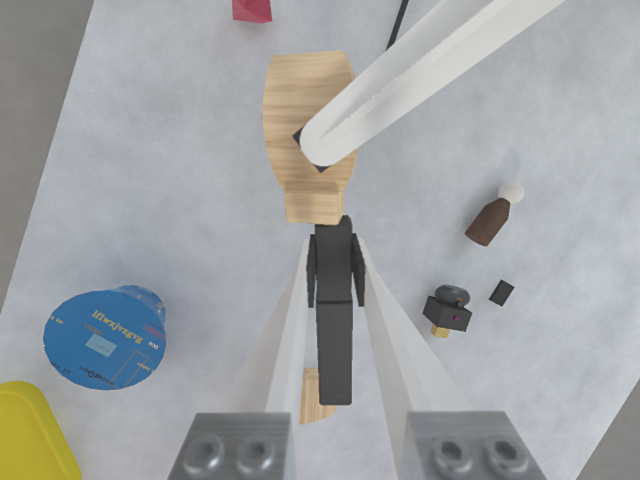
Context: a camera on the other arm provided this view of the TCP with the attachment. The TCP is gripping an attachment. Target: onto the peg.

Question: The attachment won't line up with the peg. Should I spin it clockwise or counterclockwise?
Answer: Spin it 12.4° counterclockwise.

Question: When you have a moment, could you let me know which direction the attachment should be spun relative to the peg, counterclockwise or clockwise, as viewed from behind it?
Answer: Counterclockwise

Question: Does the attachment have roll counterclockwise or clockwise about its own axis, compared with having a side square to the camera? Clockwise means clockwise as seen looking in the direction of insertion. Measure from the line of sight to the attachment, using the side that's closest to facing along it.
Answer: Clockwise

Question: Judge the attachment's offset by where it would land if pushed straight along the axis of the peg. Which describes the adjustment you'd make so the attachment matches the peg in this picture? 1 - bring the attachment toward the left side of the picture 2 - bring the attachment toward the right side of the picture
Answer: 2

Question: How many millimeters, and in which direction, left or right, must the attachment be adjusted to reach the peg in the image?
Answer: 8.5 mm, right

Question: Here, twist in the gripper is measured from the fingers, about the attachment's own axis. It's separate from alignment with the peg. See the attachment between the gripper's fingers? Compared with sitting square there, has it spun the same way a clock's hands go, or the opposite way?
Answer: It has spun the same way as a clock's hands, by 12.4°.

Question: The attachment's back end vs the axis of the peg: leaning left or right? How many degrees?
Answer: 0.0°
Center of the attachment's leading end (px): [316, 216]
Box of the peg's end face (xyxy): [317, 214, 349, 222]
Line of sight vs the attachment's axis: 70.9°
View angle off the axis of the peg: 71.5°

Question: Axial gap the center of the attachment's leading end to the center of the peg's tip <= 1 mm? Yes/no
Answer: Yes
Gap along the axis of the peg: 0.8 mm
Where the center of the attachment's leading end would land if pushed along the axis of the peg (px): [316, 218]
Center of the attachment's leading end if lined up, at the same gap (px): [333, 216]
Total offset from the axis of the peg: 8.5 mm
